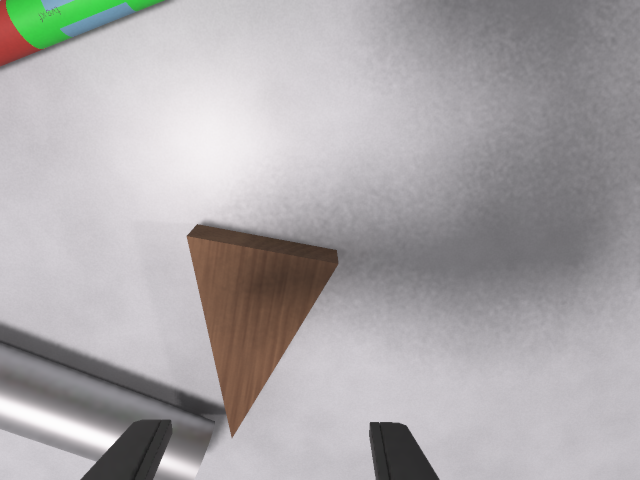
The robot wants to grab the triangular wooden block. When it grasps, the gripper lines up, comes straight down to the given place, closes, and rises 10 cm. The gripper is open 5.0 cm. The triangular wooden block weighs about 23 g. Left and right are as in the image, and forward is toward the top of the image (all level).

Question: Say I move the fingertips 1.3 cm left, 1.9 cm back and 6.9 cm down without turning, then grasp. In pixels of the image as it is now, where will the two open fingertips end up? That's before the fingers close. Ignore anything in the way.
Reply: [197, 340] and [317, 341]

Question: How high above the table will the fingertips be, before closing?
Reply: 0.7 cm

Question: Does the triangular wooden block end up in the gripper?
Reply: Yes
